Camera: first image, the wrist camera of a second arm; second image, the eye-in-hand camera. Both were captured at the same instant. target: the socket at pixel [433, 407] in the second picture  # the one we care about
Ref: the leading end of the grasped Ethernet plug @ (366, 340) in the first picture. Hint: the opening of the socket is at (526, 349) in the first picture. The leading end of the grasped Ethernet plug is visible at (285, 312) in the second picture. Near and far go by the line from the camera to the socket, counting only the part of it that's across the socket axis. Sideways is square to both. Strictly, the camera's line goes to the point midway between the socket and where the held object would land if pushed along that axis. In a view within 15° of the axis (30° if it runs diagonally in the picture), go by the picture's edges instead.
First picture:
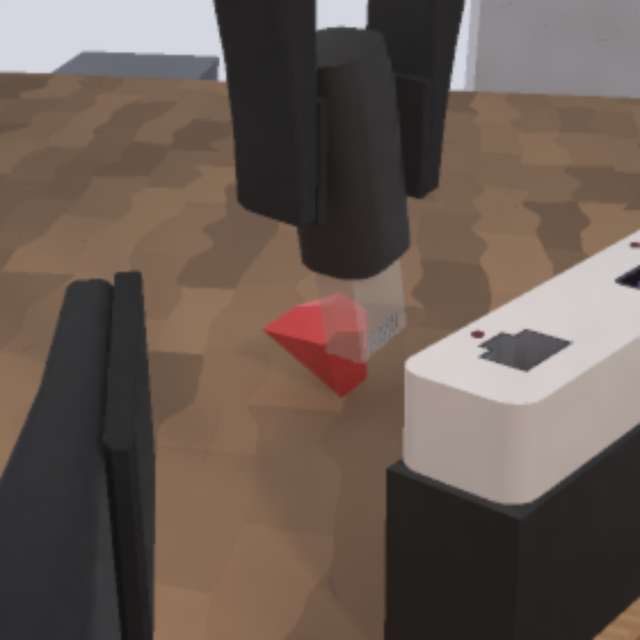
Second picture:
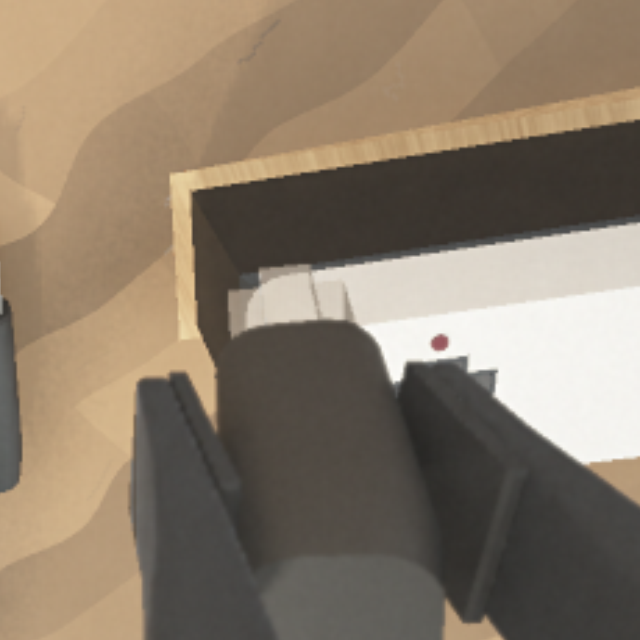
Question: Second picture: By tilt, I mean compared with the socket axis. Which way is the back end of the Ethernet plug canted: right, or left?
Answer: It's canted left.
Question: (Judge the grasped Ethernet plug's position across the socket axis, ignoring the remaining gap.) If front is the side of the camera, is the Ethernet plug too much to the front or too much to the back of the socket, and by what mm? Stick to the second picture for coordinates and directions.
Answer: Too much to the front, 24 mm.
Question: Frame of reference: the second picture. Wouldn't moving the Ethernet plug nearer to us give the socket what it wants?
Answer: No
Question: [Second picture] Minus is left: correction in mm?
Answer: 7 mm
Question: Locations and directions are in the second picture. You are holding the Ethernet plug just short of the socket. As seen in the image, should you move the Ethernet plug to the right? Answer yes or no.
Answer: Yes
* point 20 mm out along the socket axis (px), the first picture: (532, 225)
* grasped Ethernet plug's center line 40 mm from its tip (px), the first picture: (337, 95)
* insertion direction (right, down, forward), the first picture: [0.04, 0.92, 0.39]
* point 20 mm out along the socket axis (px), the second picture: (513, 509)
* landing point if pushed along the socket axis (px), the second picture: (277, 300)
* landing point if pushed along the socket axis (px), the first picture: (366, 359)
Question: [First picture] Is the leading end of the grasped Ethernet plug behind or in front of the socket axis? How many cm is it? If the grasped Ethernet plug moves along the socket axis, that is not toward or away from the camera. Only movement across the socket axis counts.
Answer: in front, 0.5 cm
